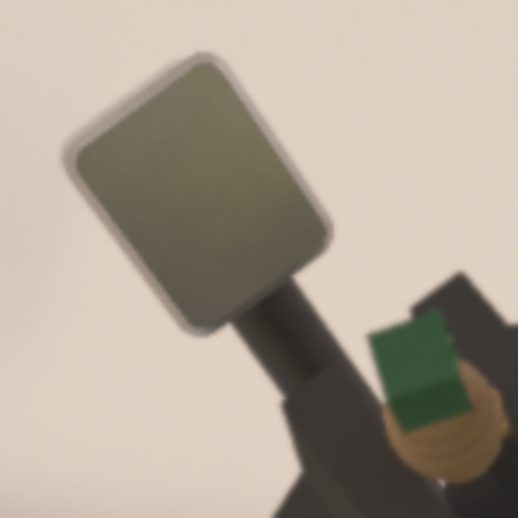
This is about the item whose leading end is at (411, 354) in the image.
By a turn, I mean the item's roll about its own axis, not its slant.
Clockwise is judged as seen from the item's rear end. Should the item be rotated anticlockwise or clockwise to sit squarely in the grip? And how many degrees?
clockwise, 20 degrees
